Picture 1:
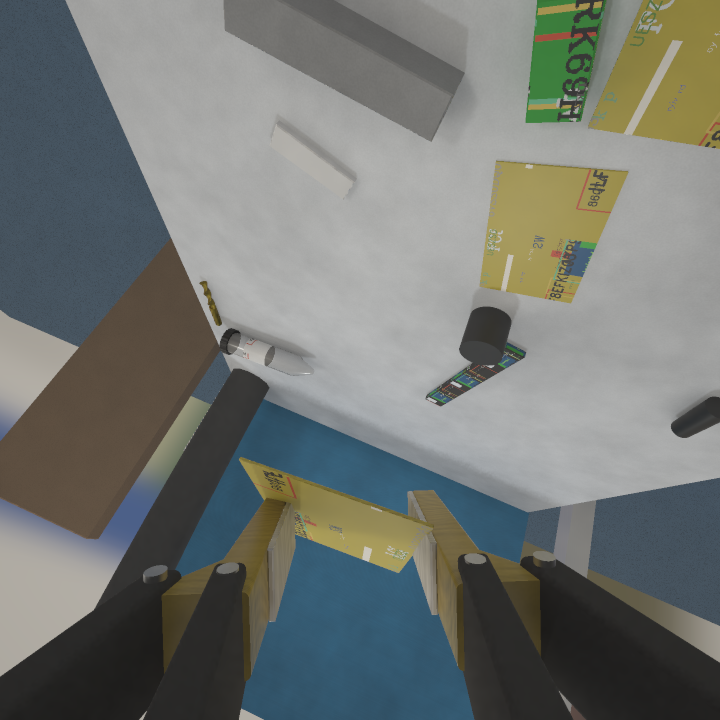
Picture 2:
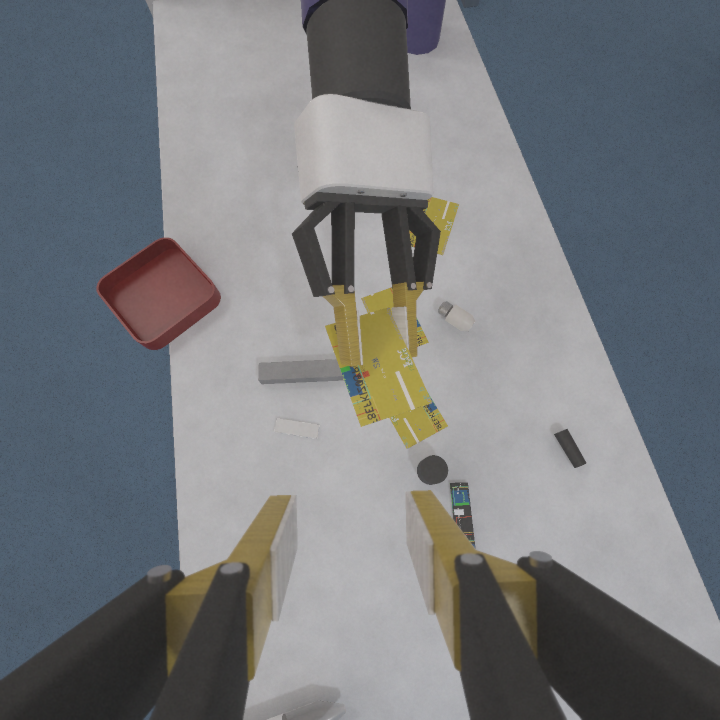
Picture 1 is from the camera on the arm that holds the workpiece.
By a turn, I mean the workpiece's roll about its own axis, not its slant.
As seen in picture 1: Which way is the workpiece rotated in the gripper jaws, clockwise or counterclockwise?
clockwise
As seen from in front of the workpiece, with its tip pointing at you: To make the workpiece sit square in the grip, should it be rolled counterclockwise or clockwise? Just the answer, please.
clockwise
